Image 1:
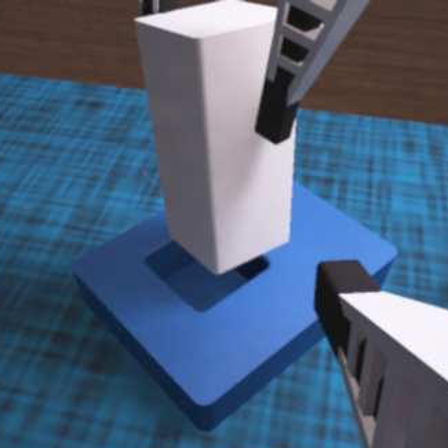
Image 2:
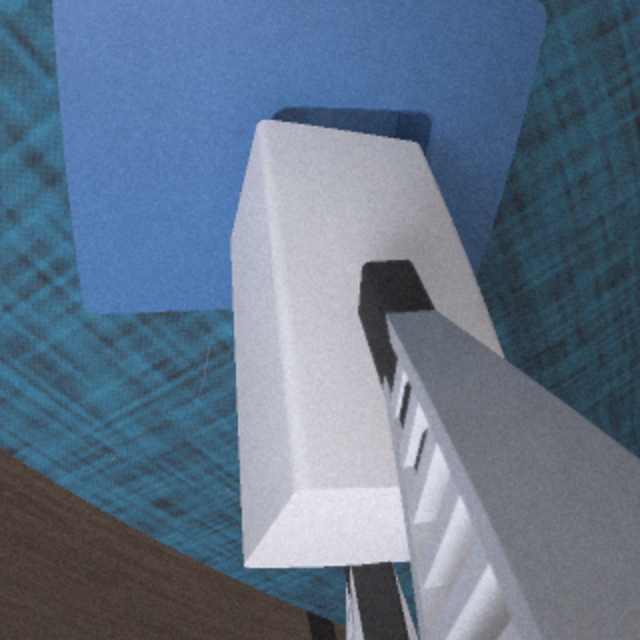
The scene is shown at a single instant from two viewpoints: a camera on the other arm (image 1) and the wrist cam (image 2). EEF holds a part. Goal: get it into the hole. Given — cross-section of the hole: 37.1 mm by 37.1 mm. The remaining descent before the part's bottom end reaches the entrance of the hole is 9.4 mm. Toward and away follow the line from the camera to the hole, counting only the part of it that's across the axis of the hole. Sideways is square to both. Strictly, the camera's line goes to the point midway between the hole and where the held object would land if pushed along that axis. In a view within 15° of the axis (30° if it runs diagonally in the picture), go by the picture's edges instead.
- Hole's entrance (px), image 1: (205, 260)
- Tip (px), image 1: (227, 237)
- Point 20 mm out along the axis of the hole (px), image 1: (204, 222)
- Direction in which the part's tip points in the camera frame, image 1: [0.06, 0.71, 0.70]
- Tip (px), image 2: (322, 196)
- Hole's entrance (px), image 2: (347, 187)
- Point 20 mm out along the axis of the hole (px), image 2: (374, 234)
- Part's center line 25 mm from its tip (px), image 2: (340, 285)
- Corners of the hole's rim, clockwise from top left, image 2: (275, 111), (435, 115), (405, 250), (263, 255)
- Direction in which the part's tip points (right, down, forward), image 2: [-0.04, -0.72, 0.69]
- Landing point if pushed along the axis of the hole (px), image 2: (312, 175)
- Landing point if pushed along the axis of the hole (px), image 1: (227, 254)
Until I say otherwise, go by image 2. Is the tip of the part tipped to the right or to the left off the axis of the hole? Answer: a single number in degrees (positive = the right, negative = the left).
9
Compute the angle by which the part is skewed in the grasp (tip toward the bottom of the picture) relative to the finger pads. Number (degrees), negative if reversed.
-15
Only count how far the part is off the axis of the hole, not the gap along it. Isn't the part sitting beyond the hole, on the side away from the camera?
No
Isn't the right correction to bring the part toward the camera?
No
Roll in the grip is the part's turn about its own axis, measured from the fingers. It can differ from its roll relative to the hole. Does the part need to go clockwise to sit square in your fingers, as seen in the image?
No
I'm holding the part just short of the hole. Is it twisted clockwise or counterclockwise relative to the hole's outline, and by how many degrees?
Clockwise, 6 degrees.
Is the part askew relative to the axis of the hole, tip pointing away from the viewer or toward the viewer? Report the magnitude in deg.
7° toward
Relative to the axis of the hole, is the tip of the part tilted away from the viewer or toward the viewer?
Toward
